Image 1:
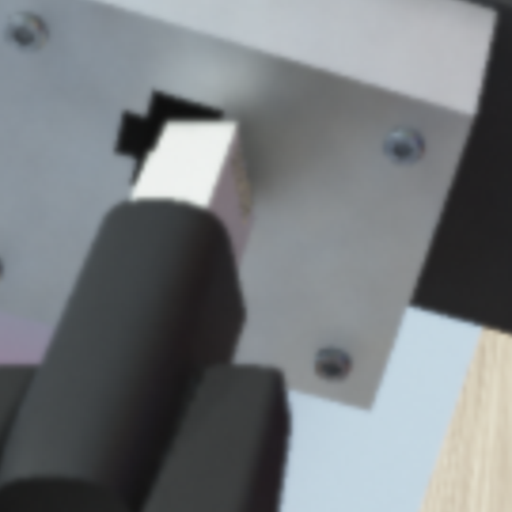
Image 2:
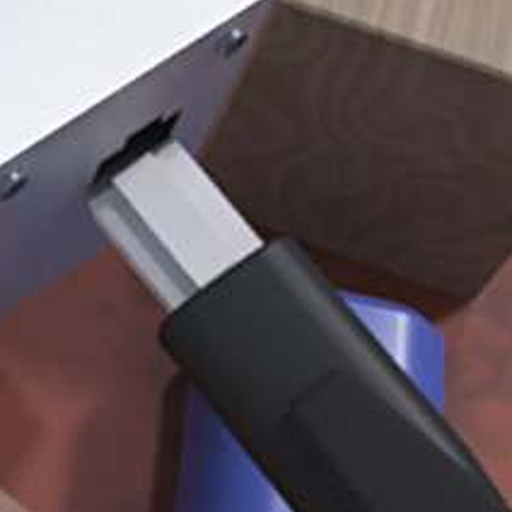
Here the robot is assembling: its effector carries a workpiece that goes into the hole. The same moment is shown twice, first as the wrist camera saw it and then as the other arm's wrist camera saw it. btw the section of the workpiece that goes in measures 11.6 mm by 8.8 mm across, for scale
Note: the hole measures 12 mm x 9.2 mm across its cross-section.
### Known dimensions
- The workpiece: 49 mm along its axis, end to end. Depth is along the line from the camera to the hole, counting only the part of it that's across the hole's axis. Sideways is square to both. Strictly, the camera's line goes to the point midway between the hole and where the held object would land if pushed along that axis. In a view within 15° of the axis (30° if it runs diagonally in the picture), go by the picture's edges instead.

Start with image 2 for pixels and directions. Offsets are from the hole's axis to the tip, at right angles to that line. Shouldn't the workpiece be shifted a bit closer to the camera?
Yes
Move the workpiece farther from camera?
No
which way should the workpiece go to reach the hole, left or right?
right
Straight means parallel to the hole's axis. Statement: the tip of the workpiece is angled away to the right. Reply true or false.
true
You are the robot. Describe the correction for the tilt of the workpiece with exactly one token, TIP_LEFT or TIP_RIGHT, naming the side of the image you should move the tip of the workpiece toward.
TIP_LEFT
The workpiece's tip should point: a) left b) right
a
